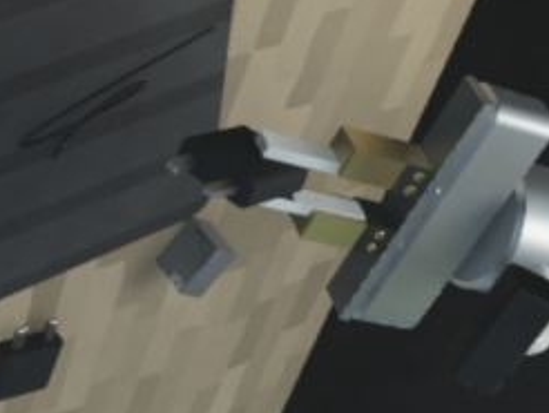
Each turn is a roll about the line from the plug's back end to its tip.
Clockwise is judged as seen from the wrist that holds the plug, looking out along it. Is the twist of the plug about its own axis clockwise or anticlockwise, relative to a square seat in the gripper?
Clockwise
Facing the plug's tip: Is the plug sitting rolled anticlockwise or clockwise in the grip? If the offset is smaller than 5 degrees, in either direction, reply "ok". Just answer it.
Anticlockwise
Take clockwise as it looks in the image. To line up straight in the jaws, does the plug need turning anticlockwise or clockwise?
Clockwise
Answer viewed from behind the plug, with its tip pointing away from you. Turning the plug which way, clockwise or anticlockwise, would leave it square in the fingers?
Anticlockwise
